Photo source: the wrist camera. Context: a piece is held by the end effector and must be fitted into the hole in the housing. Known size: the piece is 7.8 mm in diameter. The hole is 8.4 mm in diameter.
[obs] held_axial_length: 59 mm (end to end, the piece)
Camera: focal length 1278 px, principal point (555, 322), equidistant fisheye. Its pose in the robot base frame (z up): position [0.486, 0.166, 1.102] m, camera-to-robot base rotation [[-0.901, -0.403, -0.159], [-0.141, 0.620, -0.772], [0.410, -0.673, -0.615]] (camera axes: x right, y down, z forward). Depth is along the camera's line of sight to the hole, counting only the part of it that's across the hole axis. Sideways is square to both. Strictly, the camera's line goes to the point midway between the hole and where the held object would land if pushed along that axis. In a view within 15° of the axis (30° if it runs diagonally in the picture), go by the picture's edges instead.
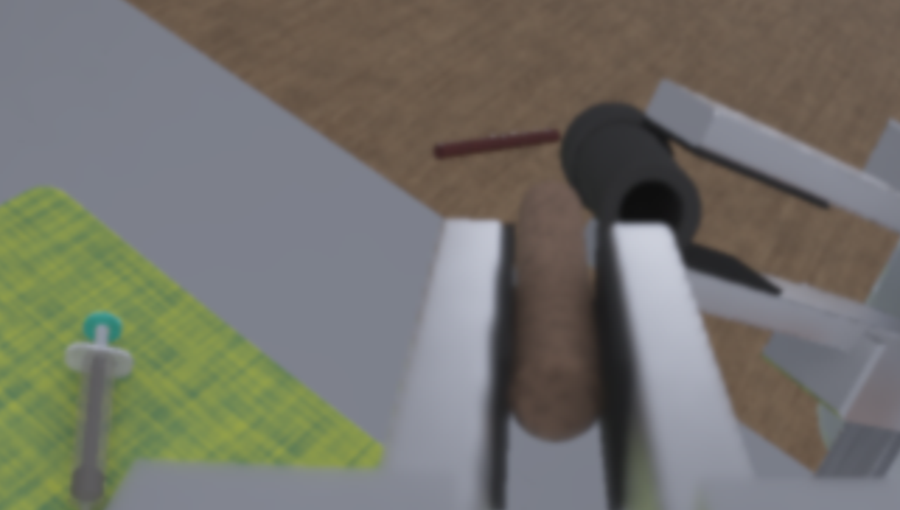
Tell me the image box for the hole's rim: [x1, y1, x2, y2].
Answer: [619, 181, 683, 244]
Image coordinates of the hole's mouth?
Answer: (651, 212)
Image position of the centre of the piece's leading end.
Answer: (550, 209)
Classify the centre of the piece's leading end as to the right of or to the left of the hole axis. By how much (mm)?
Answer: left, 11 mm
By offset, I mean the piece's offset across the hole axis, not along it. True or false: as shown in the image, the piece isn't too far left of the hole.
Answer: False
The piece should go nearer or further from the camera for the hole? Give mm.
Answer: Further, 7 mm.
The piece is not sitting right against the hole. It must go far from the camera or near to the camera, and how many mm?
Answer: Far from the camera, by 7 mm.
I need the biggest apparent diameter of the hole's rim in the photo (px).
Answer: 65 px
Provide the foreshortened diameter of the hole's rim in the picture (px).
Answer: 62 px
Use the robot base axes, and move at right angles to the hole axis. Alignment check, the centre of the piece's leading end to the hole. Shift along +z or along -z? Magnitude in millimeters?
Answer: +z, 4 mm
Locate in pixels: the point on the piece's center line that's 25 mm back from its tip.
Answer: (552, 271)
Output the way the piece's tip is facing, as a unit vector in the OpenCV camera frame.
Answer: [-0.01, -0.35, 0.94]
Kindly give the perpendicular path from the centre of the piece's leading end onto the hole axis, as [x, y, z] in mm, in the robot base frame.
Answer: [-12.5, -2.5, 3.8]
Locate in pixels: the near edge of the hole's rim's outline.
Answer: (637, 184)
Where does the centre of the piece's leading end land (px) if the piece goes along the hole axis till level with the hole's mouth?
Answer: (548, 204)
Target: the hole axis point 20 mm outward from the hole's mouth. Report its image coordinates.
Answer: (679, 255)
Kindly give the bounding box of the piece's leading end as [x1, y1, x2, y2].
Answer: [526, 185, 575, 232]
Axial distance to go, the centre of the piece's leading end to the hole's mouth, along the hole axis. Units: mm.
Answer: 3 mm
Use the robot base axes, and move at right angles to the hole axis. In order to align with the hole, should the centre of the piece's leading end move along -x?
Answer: yes
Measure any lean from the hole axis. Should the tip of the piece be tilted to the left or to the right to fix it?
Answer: The tip should be tilted to the left.
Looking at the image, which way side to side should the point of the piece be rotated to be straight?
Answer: Left
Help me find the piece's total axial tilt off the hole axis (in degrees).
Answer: 5°
